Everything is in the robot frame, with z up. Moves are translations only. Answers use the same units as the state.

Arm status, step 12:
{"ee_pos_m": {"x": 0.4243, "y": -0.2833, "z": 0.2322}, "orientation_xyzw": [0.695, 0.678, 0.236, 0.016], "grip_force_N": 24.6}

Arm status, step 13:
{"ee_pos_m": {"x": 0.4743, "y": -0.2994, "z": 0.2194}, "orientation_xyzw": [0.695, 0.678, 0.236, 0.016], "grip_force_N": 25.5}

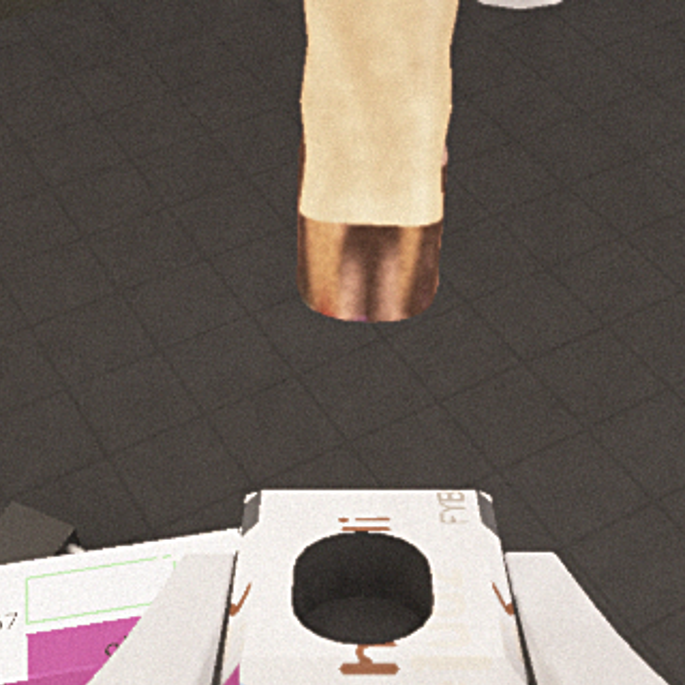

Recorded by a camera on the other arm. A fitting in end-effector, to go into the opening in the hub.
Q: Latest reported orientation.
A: [0.695, 0.678, 0.236, 0.016]
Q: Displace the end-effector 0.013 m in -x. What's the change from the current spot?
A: {"x": -0.0130, "y": 0.0000, "z": 0.0000}
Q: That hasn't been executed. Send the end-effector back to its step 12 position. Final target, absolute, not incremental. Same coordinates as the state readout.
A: {"x": 0.4243, "y": -0.2833, "z": 0.2322}
